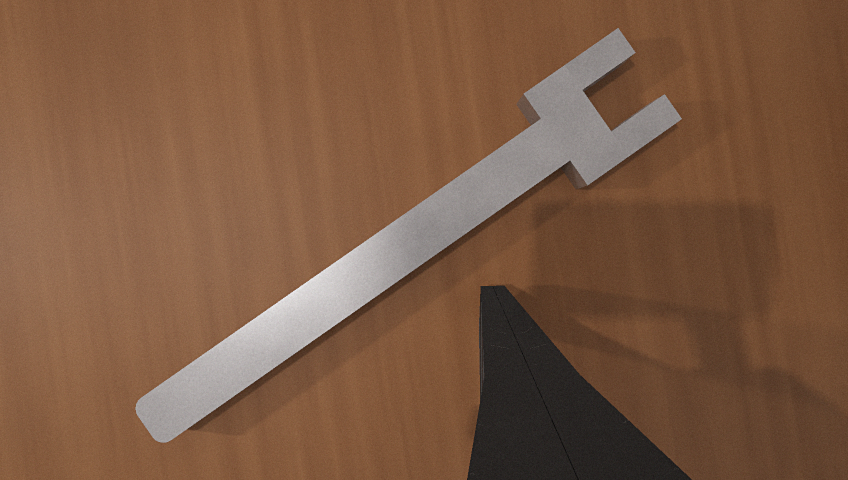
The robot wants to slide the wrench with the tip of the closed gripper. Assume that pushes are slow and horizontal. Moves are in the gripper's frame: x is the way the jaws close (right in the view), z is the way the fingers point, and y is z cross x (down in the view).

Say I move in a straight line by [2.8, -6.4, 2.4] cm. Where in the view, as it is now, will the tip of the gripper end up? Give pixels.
[564, 112]

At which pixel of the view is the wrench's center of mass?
[424, 231]

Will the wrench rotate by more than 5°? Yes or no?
Yes
